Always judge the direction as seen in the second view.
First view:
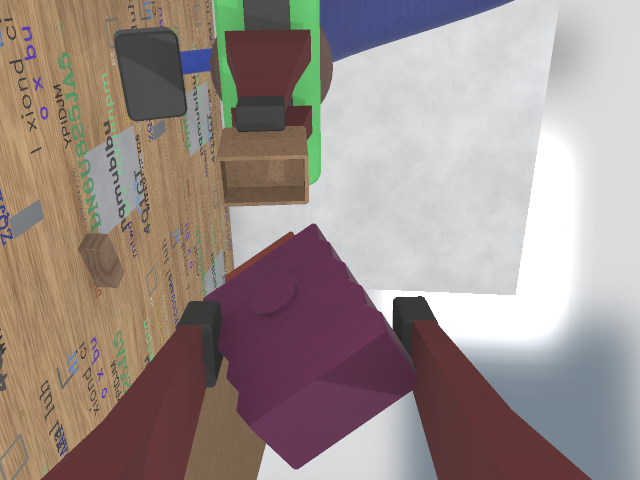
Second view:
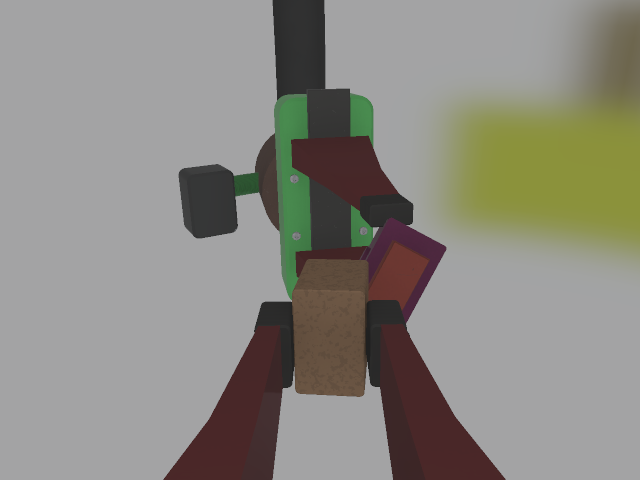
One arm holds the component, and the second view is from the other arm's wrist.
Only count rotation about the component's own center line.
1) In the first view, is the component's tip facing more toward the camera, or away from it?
away

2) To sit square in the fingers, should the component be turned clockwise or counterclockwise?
counterclockwise

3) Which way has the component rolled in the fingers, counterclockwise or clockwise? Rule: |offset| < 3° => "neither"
clockwise
